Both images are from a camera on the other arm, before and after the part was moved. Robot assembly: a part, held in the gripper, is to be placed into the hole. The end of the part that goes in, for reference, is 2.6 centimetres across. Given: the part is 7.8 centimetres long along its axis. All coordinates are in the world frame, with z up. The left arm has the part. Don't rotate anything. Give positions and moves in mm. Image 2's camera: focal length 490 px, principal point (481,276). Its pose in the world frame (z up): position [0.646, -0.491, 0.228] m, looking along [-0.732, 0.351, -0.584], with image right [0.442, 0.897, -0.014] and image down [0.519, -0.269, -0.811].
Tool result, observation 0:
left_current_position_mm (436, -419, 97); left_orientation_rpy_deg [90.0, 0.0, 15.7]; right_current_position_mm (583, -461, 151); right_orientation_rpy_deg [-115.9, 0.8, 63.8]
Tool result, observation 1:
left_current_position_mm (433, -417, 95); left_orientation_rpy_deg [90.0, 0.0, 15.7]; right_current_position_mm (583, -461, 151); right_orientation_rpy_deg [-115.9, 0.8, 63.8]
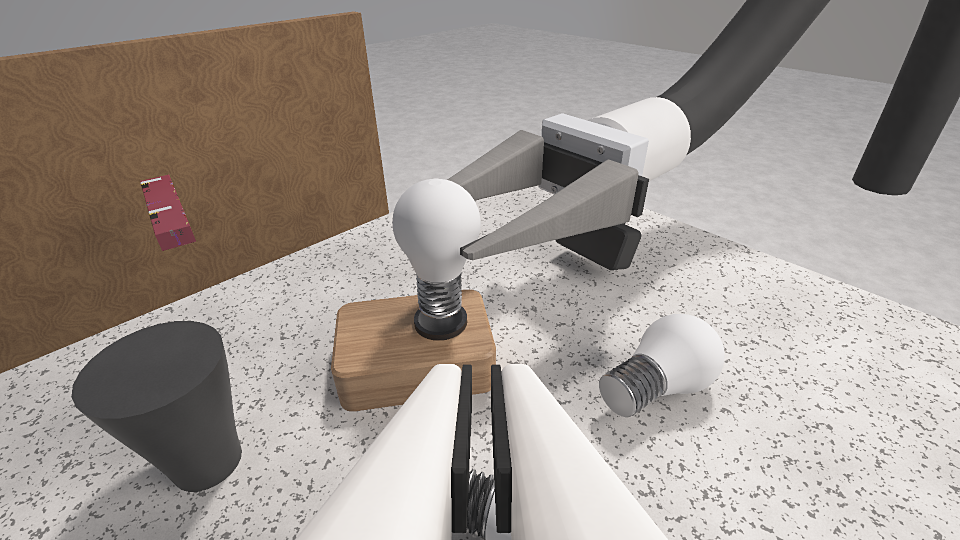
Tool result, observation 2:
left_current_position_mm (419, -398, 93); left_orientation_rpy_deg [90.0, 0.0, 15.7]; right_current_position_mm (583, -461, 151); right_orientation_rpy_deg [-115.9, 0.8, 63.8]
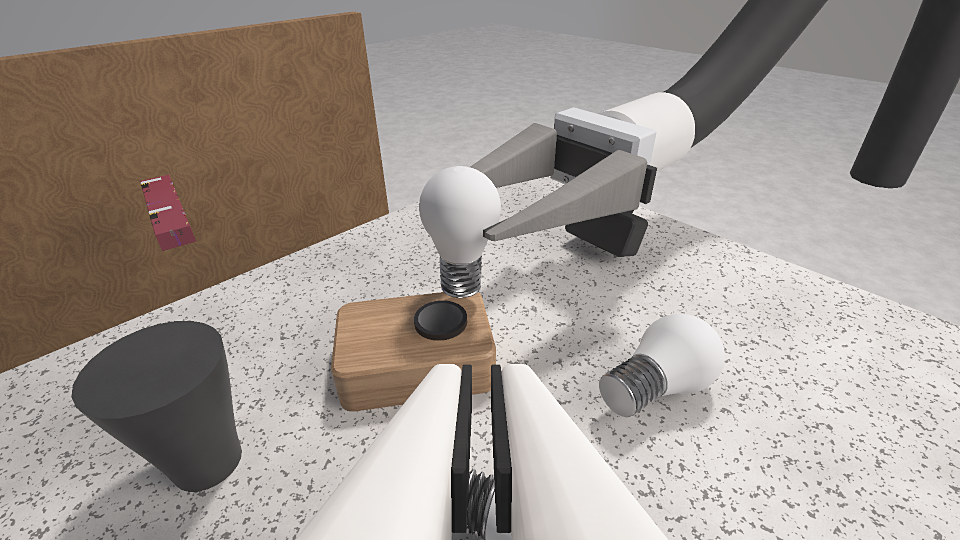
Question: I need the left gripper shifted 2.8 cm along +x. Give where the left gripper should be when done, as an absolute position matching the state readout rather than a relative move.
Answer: (447, -398, 93)
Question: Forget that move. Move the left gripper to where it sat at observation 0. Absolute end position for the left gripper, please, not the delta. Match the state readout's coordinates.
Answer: (436, -419, 97)
